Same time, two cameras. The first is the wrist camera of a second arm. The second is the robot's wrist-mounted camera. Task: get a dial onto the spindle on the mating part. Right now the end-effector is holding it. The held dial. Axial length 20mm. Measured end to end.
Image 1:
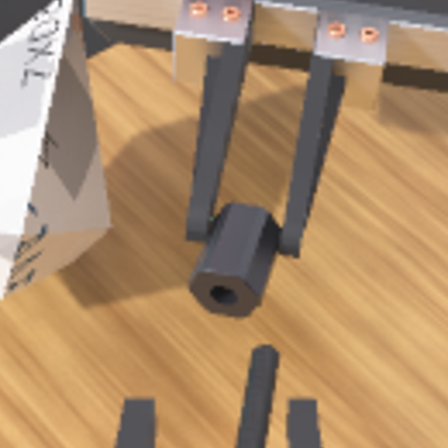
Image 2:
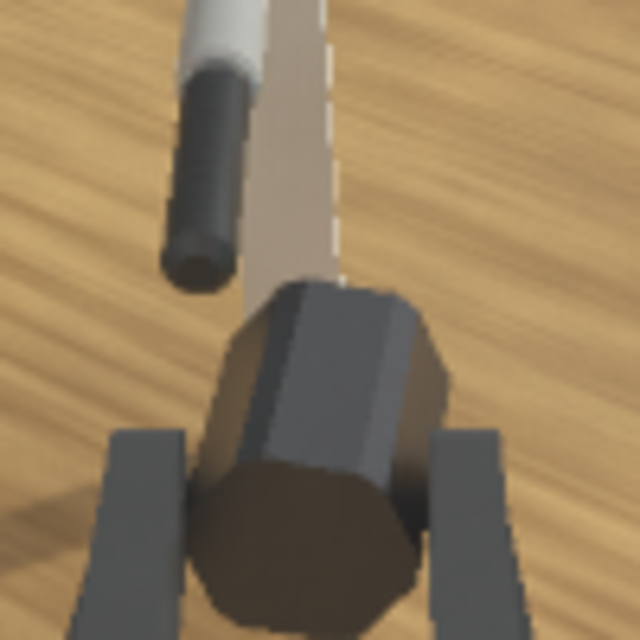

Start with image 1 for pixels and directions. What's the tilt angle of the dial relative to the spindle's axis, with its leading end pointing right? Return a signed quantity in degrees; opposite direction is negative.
-6.9
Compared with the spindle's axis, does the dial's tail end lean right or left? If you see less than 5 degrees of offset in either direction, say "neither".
Right
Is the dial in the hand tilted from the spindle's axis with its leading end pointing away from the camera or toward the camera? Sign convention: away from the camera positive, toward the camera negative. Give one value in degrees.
-1.1
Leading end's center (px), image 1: (223, 295)
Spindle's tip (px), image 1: (266, 348)
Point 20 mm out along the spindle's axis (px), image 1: (279, 270)
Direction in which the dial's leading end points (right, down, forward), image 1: [-0.26, 0.74, -0.62]
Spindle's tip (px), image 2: (197, 273)
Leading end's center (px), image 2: (339, 365)
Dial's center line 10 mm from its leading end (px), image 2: (319, 456)
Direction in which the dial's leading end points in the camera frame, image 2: [0.12, -0.51, 0.85]
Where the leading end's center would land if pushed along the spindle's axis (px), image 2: (341, 275)
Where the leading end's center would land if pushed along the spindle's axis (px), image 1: (214, 340)
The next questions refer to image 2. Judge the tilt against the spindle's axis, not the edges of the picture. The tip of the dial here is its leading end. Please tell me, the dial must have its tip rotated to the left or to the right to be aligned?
To the left.
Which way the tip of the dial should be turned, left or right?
It should be turned to the left.
